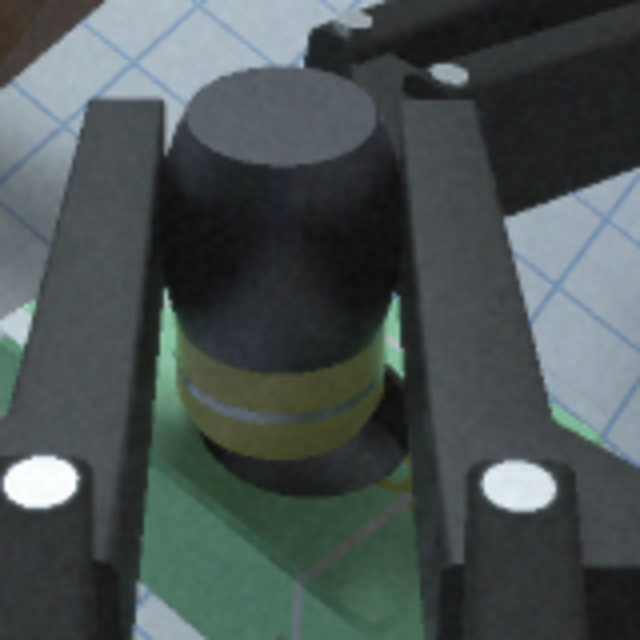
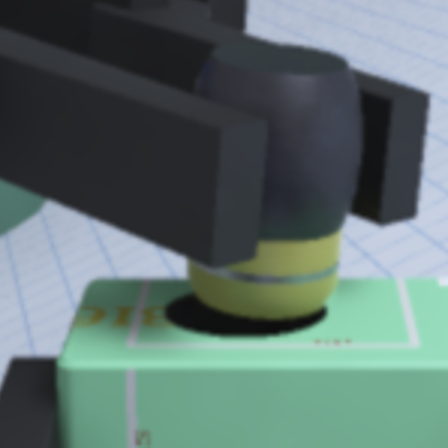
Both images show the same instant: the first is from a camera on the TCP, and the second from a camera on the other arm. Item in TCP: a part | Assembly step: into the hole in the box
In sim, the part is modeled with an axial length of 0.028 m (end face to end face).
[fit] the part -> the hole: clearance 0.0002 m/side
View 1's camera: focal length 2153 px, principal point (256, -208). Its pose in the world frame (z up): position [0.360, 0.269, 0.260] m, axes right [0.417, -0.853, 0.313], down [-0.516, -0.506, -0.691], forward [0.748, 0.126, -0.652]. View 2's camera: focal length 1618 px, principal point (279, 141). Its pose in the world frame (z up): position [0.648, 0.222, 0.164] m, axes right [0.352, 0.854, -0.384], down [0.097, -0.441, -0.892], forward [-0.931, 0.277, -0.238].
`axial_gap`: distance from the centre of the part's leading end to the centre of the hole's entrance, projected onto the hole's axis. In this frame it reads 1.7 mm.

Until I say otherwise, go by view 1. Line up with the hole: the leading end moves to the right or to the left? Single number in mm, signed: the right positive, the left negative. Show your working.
Leading end at (280, 399), hole at (307, 413)
Gap along the axis ≈ 1.7 mm
Pushed straight in, it lands at (279, 413)
Its miss has a component of 28.1 px to the left
Scale that way ≈ 11.57 px/mm
Offset = 28.1 / 11.57 = 2.4 mm
Final answer: 2.4
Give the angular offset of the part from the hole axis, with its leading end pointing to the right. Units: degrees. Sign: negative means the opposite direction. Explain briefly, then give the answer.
Leading end at (280, 399)
20 mm back along its center line: (281, 201)
If it were straight, that would be at (286, 216)
The difference has a component of 6.0 px to the left
At about 12.18 px/mm, that's 6.0 / 12.18 = 0.5 mm
Its rear end leans asin(0.5 / 20) = 1° that way, so its leading end points to the right
Final answer: 1
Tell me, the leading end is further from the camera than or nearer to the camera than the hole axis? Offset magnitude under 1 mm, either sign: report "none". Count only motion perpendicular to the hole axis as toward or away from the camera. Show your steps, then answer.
View 1: leading end at (280, 399), hole at (307, 413)
View 2: leading end at (260, 292), hole at (245, 310)
Let g be the gap along the axis, d the offset away from view 1's camera, and s the offset to the right in view 1
s ≈ -2.4 mm
In view 1 it looks 1.1 mm out along the axis: 0.72 g + 0.7 d + 0.01 s = 1.1
In view 2 it looks 2.1 mm out along the axis: 0.95 g - 0.24 d - 0.21 s = 2.1
Solving: g = 1.7 mm, d = -0.1 mm
Final answer: none
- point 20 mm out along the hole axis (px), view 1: (315, 232)
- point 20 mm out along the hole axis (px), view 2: (244, 143)
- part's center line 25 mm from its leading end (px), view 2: (278, 86)
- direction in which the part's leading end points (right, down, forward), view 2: [-0.09, 0.96, 0.27]
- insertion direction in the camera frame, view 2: [0.00, 0.98, 0.22]
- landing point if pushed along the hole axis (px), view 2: (260, 305)
